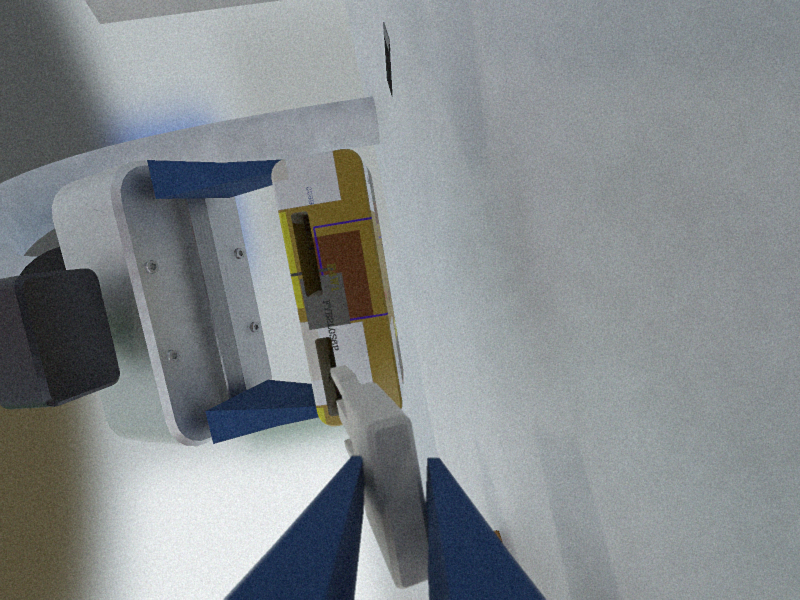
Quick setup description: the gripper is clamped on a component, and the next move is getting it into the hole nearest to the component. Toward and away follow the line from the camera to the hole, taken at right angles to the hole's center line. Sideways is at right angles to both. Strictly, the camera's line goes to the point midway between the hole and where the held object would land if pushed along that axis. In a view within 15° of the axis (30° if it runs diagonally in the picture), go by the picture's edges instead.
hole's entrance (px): [330, 377]
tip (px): [345, 407]
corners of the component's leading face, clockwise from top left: [329, 368], [346, 364], [361, 444], [345, 448]
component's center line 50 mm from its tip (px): [403, 505]
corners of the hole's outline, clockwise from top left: [314, 339], [330, 336], [345, 414], [329, 416]
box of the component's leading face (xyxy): [329, 364, 361, 448]
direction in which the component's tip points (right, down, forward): [-0.28, -0.09, 0.96]
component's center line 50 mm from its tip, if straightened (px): [301, 531]
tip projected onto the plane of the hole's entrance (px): [355, 378]
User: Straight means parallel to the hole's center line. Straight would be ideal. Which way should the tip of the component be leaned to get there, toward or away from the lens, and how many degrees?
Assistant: Toward the lens, 11°
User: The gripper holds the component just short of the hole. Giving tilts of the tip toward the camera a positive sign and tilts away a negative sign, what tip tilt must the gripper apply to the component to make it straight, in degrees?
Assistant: +11°
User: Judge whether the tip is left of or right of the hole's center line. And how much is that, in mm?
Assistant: right, 7 mm
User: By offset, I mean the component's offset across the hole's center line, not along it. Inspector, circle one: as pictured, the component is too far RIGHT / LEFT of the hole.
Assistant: Right
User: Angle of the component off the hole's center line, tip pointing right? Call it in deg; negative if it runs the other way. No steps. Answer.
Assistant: -15
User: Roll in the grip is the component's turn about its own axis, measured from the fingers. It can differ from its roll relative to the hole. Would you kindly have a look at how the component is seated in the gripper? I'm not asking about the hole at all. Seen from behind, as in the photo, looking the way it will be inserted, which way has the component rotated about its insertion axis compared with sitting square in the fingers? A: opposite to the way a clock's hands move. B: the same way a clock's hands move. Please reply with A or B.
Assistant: A
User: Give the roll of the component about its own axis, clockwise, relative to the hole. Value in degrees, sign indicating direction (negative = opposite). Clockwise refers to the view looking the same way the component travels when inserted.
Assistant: 0
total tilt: 18 degrees
